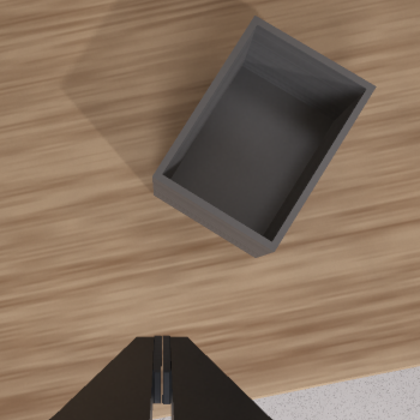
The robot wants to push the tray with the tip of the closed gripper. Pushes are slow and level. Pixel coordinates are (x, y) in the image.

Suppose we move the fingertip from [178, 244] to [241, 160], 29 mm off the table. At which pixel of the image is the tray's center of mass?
[253, 148]

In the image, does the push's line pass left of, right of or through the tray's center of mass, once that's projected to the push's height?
Through it

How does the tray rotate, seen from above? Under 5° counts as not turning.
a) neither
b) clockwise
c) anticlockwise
a
